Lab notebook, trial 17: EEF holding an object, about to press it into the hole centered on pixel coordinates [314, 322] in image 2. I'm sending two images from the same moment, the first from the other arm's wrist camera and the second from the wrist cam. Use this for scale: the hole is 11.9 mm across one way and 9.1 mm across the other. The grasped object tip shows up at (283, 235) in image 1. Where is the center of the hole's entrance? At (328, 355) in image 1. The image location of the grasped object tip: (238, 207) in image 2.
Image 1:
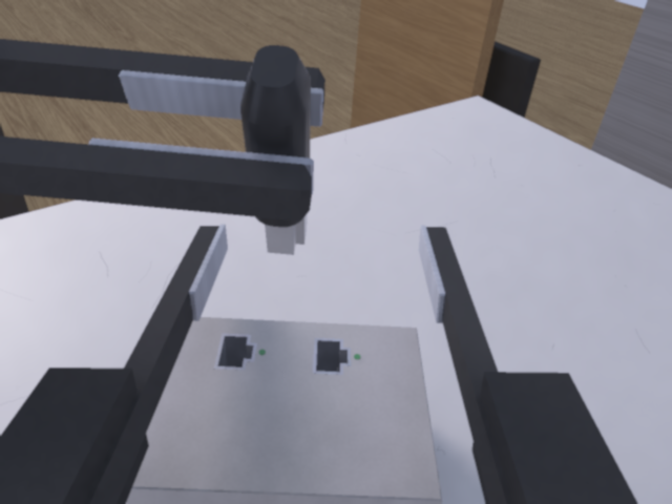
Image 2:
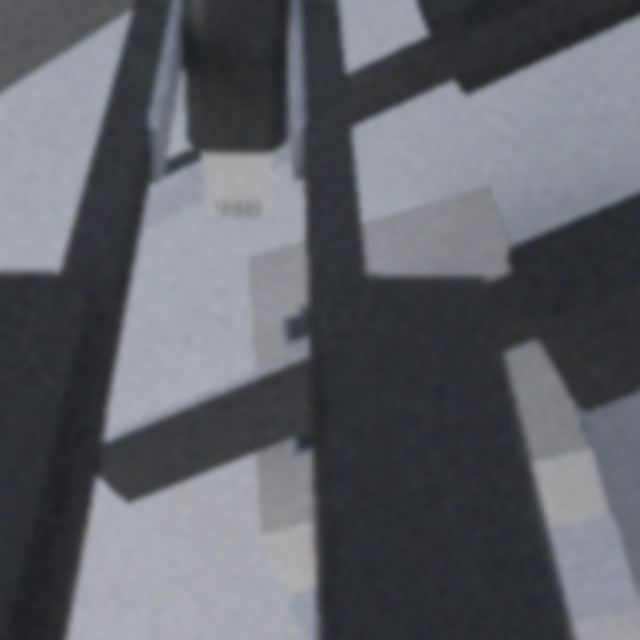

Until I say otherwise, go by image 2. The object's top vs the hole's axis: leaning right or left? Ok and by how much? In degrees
Right, 18°
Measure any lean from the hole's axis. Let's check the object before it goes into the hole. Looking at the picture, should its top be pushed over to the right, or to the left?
Left
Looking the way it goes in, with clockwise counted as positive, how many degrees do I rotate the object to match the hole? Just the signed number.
-3
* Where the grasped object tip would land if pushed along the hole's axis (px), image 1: (283, 349)
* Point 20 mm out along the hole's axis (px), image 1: (332, 306)
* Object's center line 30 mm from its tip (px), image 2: (236, 58)
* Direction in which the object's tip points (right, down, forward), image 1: [-0.05, 0.55, 0.84]
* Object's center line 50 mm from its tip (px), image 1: (275, 73)
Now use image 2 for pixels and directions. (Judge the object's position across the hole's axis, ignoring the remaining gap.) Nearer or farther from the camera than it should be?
nearer
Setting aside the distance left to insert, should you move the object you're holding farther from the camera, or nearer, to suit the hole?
Farther
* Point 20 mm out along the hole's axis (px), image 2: (283, 249)
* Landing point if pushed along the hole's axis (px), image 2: (311, 373)
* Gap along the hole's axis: 41.8 mm
